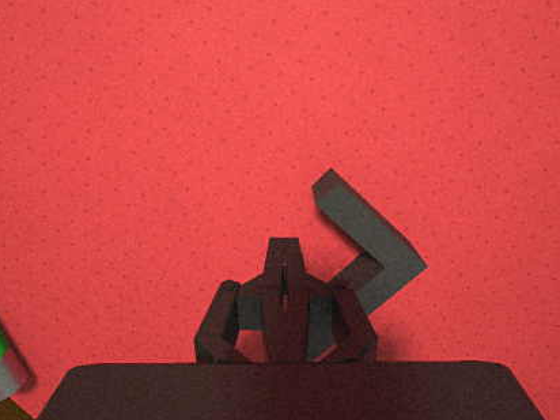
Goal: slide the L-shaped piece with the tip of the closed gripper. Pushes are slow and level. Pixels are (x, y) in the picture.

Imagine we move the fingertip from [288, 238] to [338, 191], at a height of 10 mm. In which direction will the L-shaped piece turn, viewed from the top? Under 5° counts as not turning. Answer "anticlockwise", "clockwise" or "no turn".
clockwise
